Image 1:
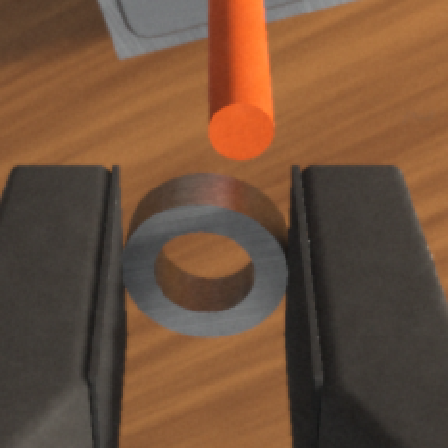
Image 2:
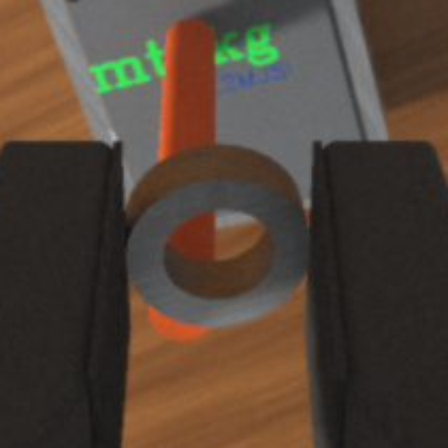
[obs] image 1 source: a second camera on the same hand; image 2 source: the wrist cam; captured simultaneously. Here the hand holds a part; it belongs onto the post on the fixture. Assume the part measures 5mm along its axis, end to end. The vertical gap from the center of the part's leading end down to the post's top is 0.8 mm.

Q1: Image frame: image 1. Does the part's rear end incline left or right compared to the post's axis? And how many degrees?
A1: 5° left

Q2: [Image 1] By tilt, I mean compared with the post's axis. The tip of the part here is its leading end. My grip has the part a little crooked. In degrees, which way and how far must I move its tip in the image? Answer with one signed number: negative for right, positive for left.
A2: 5°

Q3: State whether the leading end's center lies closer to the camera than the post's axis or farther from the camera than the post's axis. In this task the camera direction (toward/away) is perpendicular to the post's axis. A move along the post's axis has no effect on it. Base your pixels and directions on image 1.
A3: farther
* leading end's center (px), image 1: (209, 239)
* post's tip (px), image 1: (241, 131)
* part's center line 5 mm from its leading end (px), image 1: (204, 270)
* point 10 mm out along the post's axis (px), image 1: (243, 192)
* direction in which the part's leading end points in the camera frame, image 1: [0.08, -0.58, 0.81]
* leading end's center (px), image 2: (213, 217)
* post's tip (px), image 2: (182, 315)
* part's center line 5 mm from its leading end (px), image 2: (218, 252)
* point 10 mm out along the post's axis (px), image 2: (179, 389)
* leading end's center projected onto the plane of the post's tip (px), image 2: (213, 212)
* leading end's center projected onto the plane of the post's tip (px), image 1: (209, 234)

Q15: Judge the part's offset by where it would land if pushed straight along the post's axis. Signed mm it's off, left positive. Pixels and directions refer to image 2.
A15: -2.7 mm

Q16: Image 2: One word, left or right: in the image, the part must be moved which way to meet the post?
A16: left
